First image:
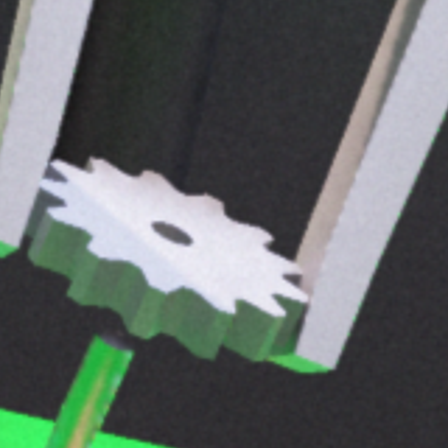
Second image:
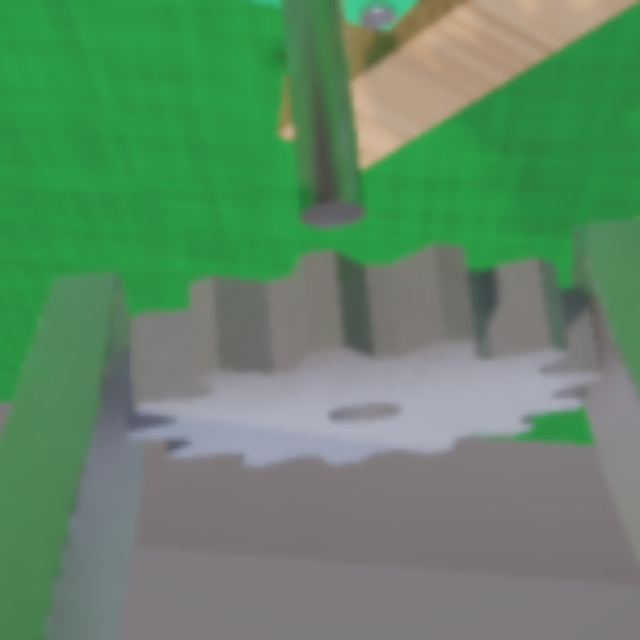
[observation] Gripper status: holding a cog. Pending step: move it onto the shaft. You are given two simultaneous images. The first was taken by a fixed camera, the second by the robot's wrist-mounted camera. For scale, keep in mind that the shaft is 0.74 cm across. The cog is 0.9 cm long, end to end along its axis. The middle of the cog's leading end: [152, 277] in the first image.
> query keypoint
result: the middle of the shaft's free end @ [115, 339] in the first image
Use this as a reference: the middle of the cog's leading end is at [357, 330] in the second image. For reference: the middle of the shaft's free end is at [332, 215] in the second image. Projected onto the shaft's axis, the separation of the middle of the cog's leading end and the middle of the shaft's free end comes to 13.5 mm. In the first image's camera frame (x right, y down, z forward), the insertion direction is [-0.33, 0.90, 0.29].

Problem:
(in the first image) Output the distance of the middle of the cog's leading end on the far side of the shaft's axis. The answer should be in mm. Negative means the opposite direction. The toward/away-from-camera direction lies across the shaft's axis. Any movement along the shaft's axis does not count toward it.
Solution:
-0.1
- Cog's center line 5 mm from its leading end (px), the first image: [163, 253]
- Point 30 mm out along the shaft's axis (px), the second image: [358, 484]
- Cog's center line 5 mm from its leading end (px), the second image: [361, 375]
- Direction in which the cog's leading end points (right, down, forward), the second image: [-0.09, -0.93, 0.36]
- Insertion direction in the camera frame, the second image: [-0.09, -0.93, 0.36]
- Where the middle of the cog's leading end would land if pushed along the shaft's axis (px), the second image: [345, 215]
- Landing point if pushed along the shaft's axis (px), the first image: [123, 343]
